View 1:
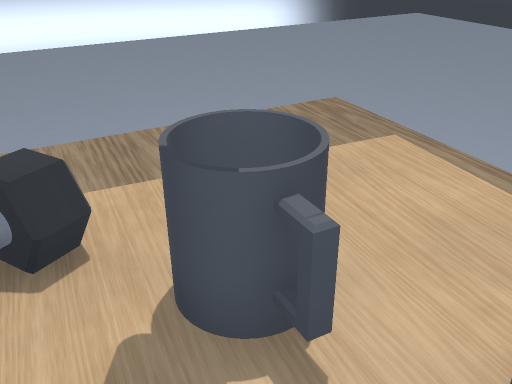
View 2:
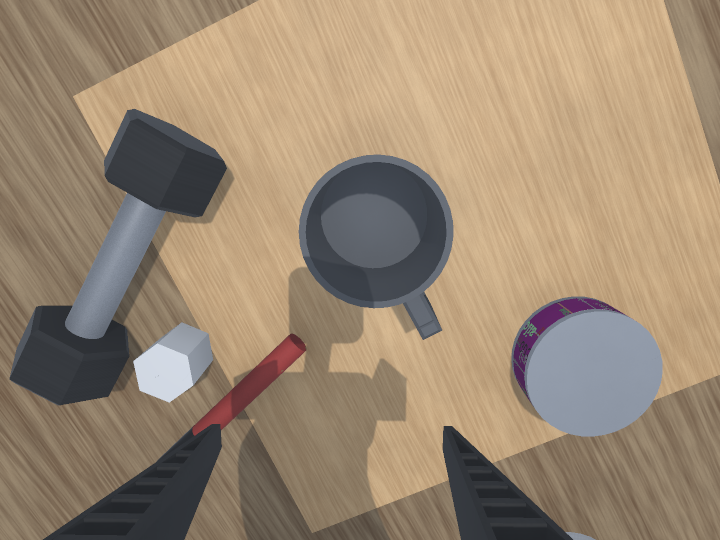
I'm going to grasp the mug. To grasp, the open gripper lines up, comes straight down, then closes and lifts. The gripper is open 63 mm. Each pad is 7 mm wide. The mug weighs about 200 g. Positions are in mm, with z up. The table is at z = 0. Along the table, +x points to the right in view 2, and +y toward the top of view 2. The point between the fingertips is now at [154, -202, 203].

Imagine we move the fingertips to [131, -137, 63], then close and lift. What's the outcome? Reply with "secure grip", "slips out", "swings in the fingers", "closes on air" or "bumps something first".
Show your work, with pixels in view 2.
Open fingertips: [246, 183] and [364, 183]
Their height above the table: 63 mm
Way in: clear.
The fingers overlap it by 23 mm from their tips.
Width at the pads: 9 mm
Once gripped, the pads press on it head-on.
Weight: about 200 g
Center of mass: [379, 231], 42 mm horizontally from the middle of where it's gripped
The pads can hold that.
Answer: secure grip

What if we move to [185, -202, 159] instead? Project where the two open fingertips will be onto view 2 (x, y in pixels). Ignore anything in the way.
[338, 372] and [509, 373]

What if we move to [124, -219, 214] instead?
[101, 513] and [333, 516]

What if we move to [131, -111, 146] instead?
[187, 121] and [362, 121]
